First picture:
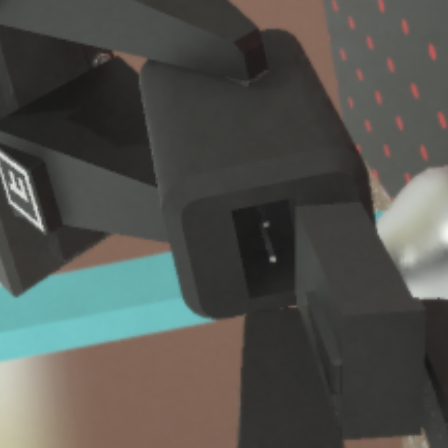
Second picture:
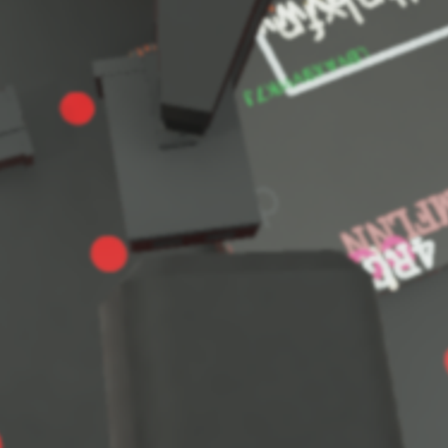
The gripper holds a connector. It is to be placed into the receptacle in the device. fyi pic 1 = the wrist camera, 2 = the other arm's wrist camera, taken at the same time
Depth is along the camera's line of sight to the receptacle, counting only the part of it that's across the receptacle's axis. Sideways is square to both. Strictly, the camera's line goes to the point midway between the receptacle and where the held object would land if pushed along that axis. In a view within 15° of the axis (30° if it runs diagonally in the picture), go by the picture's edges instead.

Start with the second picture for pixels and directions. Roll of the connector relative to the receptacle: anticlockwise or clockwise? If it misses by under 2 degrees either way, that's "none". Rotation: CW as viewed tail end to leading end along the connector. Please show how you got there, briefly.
Across its leading end, its midline runs from (129, 248) to (259, 231)
Matched to the receptacle, that would run from (129, 246) to (258, 233)
So it's rolled about 9° clockwise
Answer: Clockwise
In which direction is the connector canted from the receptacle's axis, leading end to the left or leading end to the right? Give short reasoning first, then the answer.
Leading end at (194, 239)
10 mm back along its center line: (178, 155)
If it were straight, that would be at (183, 155)
The difference has a component of 5.9 px to the left
At about 8.52 px/mm, that's 5.9 / 8.52 = 0.7 mm
Its tail end leans asin(0.7 / 10) = 4° that way, so its leading end points to the right
Answer: Right
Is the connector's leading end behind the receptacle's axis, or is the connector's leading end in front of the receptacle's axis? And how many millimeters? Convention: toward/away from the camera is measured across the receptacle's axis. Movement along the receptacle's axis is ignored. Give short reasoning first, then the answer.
The second picture: leading end at (194, 239), receptacle at (225, 270)
The first picture: leading end at (327, 252), receptacle at (272, 249)
Let g be the gap along the axis, d the offset away from the second picture's camera, and s the offset to the right in the second picture
s ≈ -3.0 mm
In the second picture it looks 3.6 mm out along the axis: 0.99 g - 0.14 d = 3.6
In the first picture it looks 6.8 mm across the axis (right is positive): 0.95 d - 0.32 s = 6.8
Solving: g = 4.5 mm, d = 6.1 mm
Answer: 6.1 mm behind
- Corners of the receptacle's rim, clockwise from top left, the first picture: (231, 210), (295, 197), (311, 287), (249, 299)
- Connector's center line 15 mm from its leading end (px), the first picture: (363, 332)
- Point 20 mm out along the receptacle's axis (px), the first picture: (310, 364)
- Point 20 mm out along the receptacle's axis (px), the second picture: (202, 93)
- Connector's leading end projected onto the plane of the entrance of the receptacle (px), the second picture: (198, 279)
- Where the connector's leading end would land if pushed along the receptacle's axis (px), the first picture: (318, 230)
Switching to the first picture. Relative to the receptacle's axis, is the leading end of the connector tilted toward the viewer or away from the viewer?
Away
